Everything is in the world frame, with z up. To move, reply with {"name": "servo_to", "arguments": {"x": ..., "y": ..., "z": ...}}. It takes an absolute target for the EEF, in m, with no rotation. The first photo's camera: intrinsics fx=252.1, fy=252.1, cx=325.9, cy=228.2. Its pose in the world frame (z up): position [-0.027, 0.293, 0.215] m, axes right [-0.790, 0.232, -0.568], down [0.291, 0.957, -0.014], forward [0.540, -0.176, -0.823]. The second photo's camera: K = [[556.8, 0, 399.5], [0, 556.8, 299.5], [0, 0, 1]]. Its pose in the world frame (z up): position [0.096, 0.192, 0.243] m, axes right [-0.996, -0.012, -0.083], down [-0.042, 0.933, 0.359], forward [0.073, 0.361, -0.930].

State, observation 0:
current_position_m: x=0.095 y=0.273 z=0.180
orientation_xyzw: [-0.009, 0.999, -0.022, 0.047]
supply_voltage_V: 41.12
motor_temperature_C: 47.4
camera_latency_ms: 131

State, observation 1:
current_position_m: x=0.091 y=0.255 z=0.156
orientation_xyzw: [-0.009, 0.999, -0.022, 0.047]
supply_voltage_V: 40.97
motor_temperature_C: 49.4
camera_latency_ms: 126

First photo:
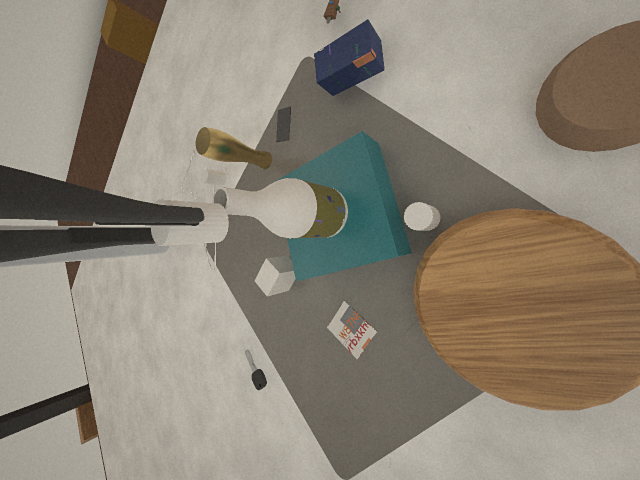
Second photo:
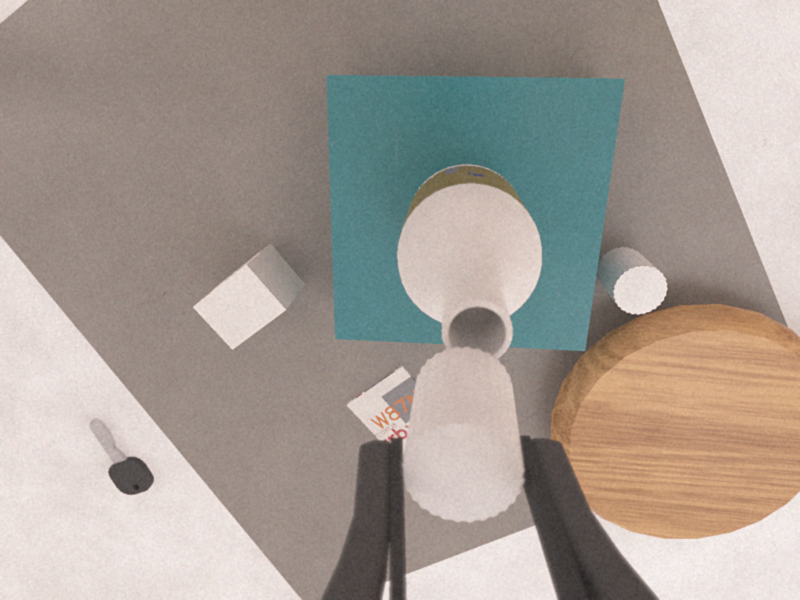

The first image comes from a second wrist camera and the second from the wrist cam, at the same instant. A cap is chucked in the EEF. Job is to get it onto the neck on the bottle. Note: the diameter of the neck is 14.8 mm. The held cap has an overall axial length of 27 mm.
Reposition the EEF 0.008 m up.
{"name": "servo_to", "arguments": {"x": 0.091, "y": 0.255, "z": 0.164}}

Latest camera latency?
126 ms

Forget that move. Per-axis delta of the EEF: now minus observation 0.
x=-0.004 y=-0.018 z=-0.024

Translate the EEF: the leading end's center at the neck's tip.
{"name": "servo_to", "arguments": {"x": 0.089, "y": 0.243, "z": 0.154}}
